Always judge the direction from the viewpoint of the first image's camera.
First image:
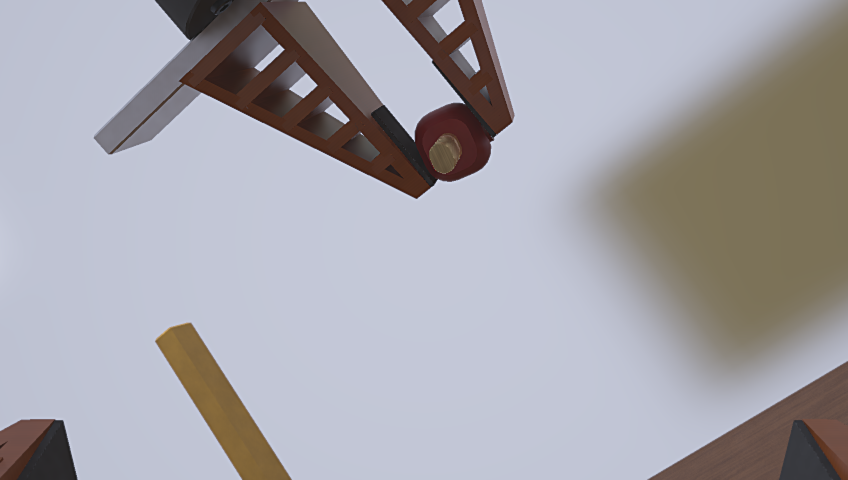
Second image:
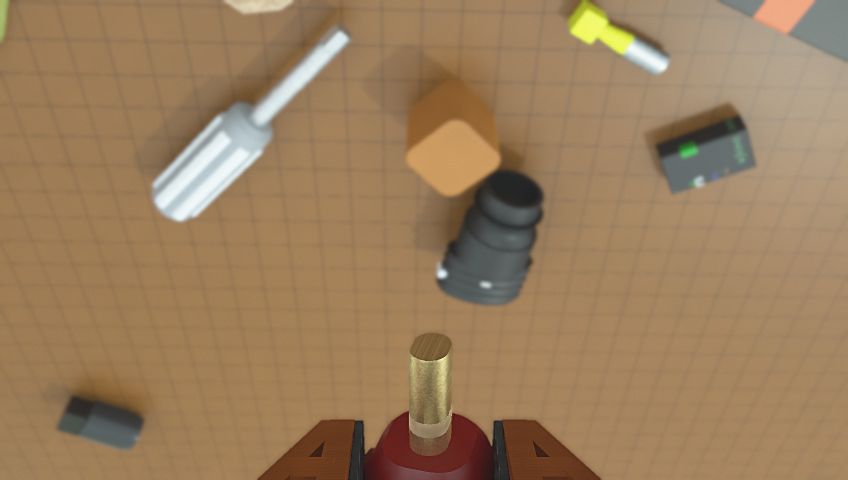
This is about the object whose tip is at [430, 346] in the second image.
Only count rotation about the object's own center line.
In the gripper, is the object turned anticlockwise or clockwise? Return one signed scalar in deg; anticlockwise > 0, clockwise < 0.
-15
